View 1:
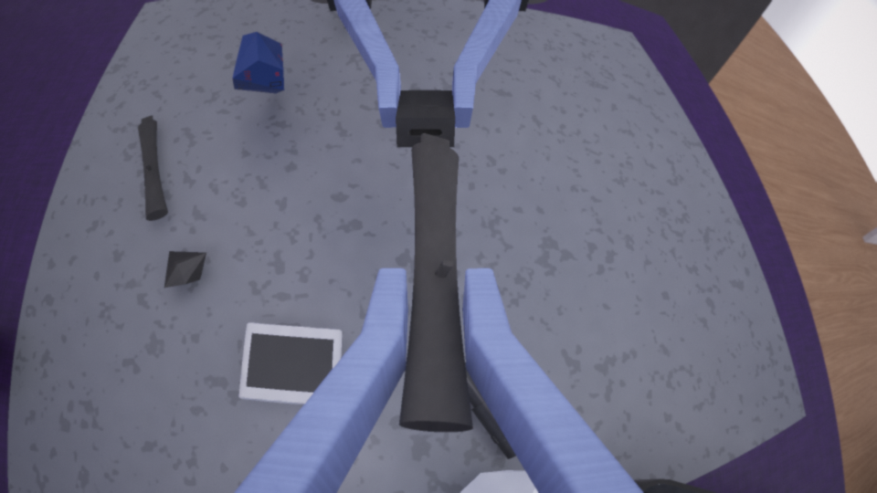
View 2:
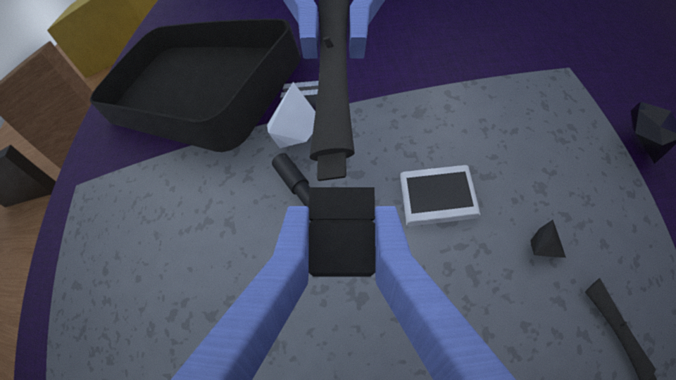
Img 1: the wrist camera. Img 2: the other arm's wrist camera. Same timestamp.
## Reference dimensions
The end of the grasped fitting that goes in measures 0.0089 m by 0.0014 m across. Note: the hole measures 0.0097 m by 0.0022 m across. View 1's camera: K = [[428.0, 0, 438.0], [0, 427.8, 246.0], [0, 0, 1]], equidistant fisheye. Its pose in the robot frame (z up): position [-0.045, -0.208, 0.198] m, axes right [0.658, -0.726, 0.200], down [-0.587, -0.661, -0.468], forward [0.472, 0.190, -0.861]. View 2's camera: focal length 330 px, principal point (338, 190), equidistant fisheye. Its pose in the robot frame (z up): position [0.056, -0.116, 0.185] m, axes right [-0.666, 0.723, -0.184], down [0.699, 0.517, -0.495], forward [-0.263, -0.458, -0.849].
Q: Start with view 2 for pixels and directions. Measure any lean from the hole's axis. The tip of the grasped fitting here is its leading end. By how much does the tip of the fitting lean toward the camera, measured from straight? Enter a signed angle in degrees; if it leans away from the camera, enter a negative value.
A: 9.9°
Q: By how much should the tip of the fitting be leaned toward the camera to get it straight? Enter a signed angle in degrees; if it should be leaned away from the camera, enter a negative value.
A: -9.9°
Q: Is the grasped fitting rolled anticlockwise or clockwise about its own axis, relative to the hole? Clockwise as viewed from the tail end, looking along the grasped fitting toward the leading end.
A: Clockwise
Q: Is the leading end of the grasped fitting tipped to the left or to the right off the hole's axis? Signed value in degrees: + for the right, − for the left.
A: -0.2
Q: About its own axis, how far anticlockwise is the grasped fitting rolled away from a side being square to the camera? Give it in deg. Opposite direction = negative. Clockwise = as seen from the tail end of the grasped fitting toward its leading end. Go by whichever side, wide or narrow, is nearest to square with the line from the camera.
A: -20.7
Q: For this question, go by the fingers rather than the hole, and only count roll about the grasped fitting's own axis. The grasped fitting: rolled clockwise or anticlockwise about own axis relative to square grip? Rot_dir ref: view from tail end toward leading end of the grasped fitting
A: Clockwise
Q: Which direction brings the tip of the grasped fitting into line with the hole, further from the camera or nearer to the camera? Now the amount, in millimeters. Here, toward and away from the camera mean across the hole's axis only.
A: 0.0 mm
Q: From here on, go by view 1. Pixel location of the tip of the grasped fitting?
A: (435, 138)
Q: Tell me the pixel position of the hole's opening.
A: (425, 132)
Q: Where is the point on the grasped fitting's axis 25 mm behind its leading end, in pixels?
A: (435, 198)
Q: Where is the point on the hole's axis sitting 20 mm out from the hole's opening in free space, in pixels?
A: (424, 167)
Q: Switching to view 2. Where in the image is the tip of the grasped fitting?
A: (331, 178)
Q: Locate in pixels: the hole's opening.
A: (341, 190)
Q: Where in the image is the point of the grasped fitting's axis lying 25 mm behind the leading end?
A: (332, 106)
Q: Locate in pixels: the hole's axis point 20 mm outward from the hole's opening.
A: (341, 124)
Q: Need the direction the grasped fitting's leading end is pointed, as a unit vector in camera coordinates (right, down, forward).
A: [0.00, 0.94, -0.35]
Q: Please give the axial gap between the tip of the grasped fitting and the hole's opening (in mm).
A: 3.5 mm
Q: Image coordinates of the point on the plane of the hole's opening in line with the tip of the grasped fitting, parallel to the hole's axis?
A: (331, 190)
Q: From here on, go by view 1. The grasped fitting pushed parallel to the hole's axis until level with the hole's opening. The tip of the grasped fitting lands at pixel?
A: (435, 132)
